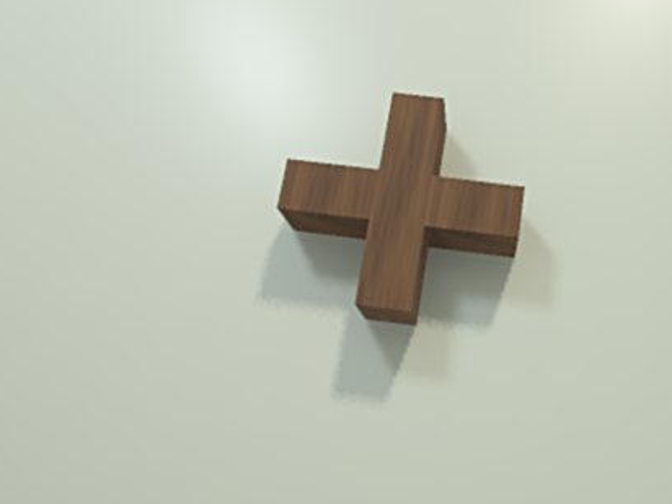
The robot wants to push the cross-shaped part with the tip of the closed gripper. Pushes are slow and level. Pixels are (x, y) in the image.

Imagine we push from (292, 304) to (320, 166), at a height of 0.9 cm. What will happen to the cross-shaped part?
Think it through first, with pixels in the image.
In the image, it goes mostly up.
The center of mass is at (404, 209).
The push's line passes left of the center of mass.
Pushing up, left of the center of mass, turns it clockwise.
Answer: It slides, and turns clockwise by about 35° (seen from above).
